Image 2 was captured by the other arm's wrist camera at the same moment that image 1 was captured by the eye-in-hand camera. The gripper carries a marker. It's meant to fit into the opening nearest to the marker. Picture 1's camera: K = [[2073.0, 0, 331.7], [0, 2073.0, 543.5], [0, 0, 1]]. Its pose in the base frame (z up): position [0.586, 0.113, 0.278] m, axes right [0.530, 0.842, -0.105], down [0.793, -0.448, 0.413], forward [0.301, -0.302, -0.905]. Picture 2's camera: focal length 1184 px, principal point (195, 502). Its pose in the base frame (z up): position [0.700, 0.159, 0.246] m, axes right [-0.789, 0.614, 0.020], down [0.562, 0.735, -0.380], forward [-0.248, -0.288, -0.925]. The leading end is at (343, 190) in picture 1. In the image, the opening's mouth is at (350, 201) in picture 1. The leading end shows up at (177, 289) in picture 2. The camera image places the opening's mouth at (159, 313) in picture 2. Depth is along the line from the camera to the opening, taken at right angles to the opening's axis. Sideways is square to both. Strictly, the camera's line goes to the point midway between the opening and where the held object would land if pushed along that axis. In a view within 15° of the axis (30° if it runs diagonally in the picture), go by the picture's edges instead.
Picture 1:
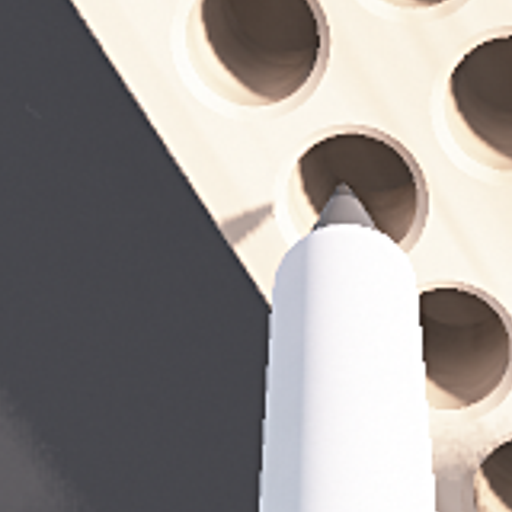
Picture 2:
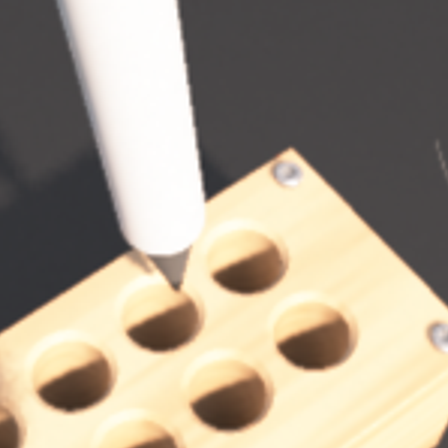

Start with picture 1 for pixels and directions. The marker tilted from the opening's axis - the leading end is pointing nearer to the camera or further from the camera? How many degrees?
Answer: 3.9 degrees nearer
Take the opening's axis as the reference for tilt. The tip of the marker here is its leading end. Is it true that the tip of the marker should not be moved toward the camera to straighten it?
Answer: Yes
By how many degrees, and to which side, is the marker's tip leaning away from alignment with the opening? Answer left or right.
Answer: 7.8 degrees, left
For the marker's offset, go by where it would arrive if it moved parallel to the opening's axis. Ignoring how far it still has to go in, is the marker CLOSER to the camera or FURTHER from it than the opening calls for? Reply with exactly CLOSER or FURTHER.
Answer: CLOSER
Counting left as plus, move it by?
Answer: -1 mm
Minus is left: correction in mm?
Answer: 1 mm
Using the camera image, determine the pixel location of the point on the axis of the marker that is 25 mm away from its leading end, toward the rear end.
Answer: (344, 280)
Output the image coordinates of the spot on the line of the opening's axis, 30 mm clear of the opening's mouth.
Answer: (322, 279)
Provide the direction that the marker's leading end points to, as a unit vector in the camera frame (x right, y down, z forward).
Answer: [0.00, -0.51, 0.86]
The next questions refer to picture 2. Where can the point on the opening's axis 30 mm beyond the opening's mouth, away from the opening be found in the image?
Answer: (158, 221)
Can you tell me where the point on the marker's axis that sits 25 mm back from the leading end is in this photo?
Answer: (163, 223)
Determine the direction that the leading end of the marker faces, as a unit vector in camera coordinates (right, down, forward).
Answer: [0.08, 0.27, 0.96]
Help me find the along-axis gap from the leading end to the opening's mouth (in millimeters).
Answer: 8
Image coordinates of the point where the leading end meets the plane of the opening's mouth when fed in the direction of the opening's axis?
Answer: (177, 311)
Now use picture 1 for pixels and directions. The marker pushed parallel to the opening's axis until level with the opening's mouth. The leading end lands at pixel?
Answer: (350, 172)
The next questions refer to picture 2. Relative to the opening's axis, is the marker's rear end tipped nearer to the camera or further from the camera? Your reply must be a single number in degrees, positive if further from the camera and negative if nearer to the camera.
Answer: -6.6
